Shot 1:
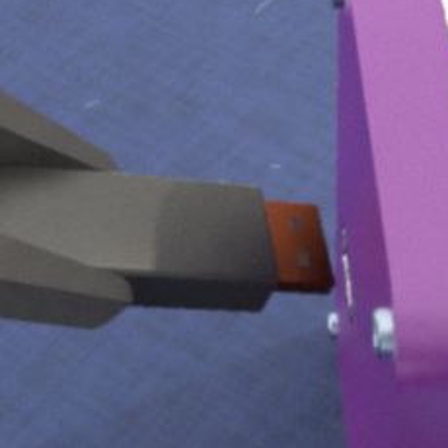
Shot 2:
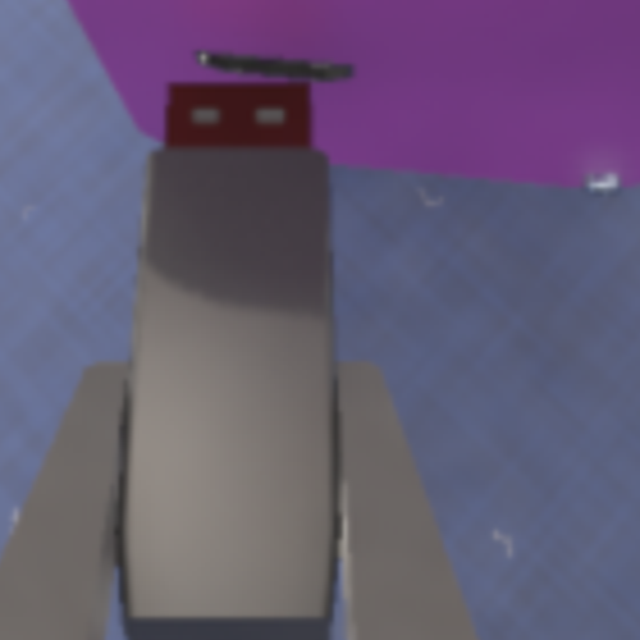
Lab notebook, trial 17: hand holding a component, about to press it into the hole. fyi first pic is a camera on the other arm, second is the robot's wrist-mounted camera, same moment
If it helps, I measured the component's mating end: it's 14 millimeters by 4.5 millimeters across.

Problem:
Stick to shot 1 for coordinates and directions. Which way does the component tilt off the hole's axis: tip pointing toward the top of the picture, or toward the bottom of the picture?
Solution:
down

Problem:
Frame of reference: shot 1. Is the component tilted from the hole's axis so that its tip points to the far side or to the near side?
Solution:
far side

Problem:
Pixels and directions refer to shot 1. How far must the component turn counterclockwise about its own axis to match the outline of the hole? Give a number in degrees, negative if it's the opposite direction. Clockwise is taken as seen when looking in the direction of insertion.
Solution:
+2
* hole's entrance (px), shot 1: (347,273)
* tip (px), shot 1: (321,252)
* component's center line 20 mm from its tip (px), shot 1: (185,243)
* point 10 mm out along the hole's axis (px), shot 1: (276,277)
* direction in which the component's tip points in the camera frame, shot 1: [0.92, 0.06, 0.38]
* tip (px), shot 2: (239,93)
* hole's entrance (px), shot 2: (275,67)
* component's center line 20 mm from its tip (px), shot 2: (235,276)
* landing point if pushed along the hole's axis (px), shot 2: (244,61)
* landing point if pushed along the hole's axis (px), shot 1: (345,251)
